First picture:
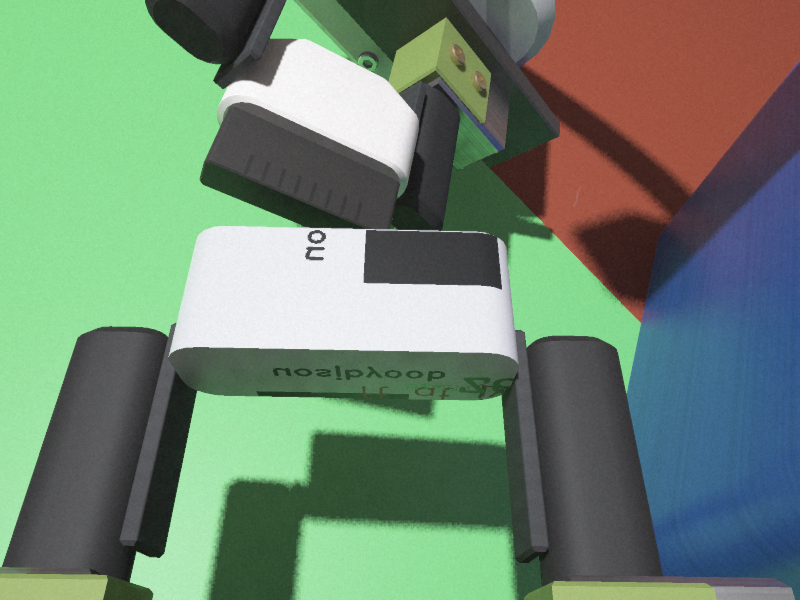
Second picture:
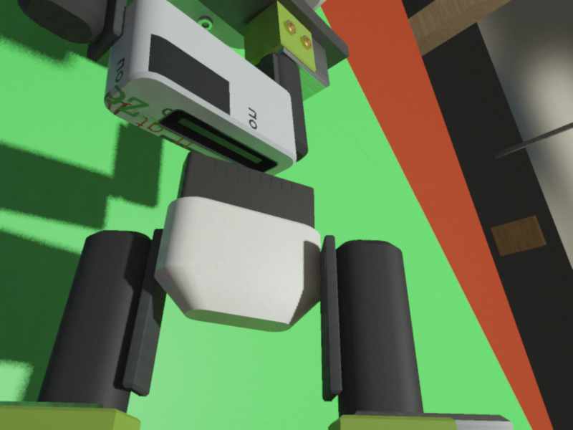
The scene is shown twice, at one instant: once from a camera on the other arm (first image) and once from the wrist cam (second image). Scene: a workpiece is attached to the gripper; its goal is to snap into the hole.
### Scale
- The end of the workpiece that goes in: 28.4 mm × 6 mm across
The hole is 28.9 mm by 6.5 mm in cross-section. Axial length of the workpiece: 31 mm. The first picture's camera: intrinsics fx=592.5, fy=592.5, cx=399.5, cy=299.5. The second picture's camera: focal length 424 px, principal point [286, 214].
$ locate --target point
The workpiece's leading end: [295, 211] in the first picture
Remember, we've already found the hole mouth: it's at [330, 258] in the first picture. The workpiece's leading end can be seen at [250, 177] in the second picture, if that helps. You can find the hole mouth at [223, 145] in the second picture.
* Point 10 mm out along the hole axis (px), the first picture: [335, 205]
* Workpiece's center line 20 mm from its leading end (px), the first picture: [326, 118]
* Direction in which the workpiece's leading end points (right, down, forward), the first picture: [-0.16, 0.84, -0.51]
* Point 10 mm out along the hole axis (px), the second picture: [224, 187]
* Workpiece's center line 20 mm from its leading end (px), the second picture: [244, 262]
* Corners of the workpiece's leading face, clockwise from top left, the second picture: [189, 149], [315, 187], [303, 200], [181, 166]
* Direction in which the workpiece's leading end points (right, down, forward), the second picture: [0.02, -0.85, 0.52]
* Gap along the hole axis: 7 mm
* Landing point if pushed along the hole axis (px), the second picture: [249, 150]
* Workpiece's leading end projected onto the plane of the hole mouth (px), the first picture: [290, 247]
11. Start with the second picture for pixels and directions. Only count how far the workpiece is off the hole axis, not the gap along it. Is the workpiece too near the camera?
No
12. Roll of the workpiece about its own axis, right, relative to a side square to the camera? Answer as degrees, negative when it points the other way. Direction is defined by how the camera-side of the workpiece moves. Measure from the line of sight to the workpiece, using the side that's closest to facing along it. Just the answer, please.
19
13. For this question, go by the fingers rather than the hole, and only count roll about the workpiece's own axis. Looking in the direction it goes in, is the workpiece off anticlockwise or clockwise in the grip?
clockwise
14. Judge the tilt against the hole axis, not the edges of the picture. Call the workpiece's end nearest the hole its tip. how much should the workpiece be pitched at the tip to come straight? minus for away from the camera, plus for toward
+7°
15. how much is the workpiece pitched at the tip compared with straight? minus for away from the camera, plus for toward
-7°
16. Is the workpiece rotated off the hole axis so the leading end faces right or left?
Right
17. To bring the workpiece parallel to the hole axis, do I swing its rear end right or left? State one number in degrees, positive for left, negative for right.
-6
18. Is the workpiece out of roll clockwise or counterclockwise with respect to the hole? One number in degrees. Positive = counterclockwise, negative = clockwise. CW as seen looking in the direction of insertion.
24
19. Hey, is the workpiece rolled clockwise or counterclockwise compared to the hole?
Counterclockwise
